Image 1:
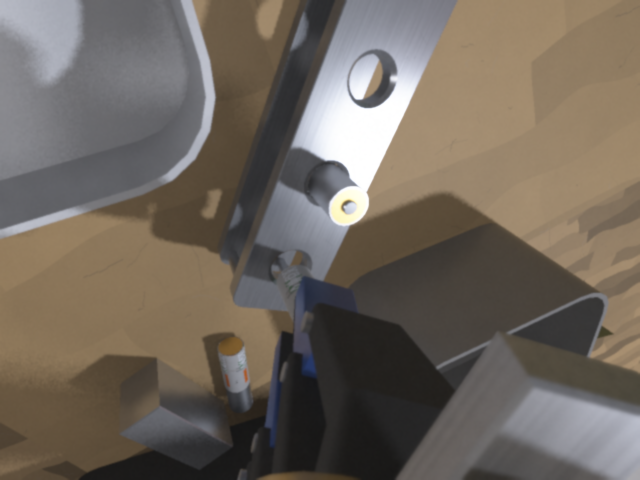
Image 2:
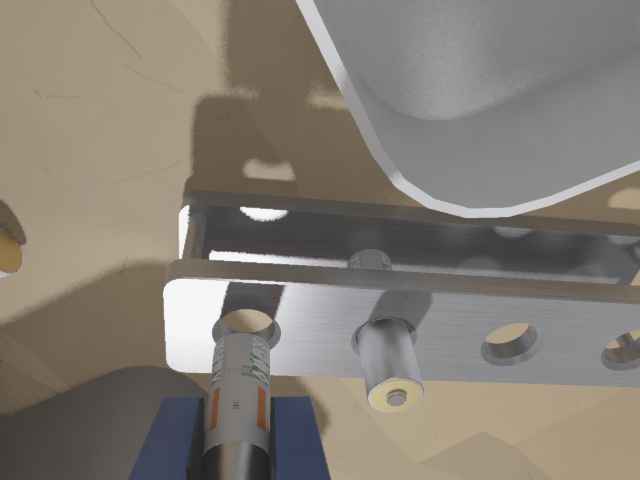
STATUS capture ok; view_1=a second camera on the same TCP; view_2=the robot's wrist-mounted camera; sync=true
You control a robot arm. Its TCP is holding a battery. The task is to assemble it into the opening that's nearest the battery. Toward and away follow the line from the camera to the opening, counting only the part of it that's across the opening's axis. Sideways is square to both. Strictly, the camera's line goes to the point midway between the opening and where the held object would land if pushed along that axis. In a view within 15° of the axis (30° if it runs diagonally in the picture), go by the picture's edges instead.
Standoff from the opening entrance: 6.2 mm
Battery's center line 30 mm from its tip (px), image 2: [236, 459]
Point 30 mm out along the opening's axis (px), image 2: [241, 434]
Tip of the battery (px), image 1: [293, 279]
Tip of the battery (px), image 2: [242, 350]
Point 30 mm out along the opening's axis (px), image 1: [317, 318]
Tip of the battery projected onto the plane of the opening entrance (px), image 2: [243, 332]
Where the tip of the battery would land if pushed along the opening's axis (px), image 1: [289, 270]
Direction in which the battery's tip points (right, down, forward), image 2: [-0.07, -0.62, 0.78]
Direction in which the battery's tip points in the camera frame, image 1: [-0.35, -0.52, 0.78]
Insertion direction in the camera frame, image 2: [-0.07, -0.62, 0.78]
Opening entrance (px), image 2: [246, 333]
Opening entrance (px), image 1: [290, 268]
